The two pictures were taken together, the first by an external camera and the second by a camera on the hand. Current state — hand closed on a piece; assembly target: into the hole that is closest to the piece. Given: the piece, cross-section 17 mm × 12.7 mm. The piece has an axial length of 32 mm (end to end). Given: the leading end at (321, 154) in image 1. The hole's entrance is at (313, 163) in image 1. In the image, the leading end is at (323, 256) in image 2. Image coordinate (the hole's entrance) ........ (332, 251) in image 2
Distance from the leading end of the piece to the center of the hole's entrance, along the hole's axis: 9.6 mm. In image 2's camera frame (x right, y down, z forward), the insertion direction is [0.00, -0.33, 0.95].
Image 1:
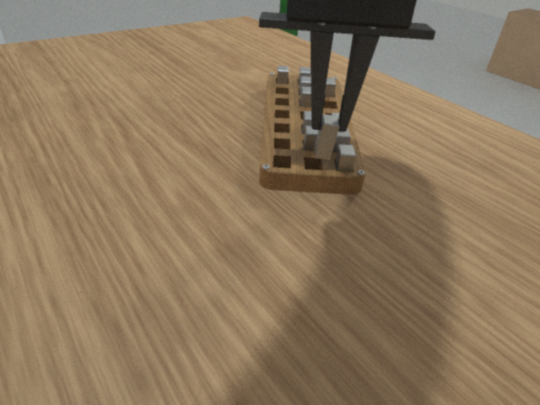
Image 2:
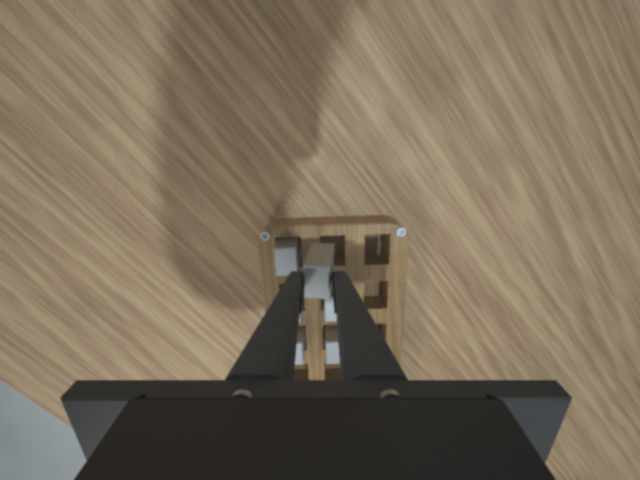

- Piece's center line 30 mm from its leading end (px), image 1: (330, 122)
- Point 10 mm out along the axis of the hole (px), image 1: (314, 153)
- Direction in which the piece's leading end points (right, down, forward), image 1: [-0.16, 0.78, 0.60]
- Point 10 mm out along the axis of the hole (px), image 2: (333, 257)
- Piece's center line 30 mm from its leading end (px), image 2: (317, 281)
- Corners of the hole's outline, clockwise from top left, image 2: (319, 235), (345, 235), (345, 265), (320, 266)
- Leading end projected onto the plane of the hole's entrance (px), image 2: (323, 250)
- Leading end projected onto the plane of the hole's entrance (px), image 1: (320, 164)
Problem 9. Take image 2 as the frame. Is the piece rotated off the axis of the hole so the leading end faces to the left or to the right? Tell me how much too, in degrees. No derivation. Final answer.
Right, 6°
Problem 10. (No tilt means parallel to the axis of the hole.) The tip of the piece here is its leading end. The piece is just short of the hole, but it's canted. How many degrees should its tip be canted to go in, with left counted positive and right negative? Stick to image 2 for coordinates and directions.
+6°
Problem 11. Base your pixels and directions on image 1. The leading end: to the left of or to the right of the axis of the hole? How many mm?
Right, 5.9 mm
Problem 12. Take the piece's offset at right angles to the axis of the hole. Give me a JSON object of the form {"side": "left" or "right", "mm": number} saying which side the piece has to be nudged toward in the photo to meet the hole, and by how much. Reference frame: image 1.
{"side": "left", "mm": 5.9}
